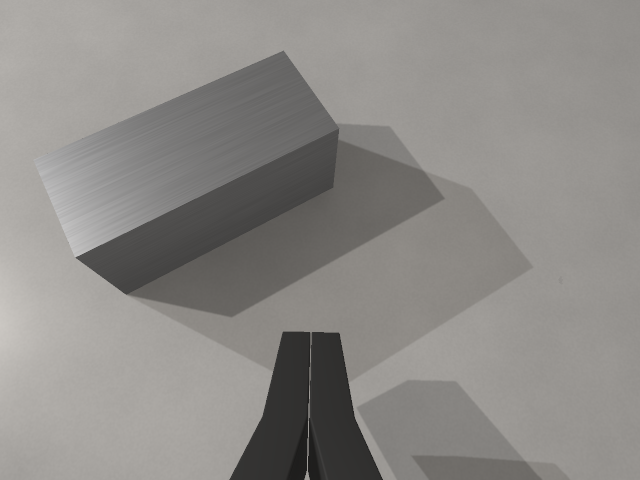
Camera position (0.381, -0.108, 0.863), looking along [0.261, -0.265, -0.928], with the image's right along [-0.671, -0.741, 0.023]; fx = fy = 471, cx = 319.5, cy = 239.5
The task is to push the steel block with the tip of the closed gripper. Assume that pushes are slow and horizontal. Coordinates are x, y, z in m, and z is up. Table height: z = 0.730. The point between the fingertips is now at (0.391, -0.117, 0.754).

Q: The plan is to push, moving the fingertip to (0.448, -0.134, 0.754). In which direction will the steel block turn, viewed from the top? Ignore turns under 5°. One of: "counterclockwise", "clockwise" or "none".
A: counterclockwise

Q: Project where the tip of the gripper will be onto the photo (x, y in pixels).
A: (214, 153)

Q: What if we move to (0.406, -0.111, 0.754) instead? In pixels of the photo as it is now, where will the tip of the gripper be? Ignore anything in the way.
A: (246, 329)

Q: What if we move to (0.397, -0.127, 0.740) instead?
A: (322, 324)
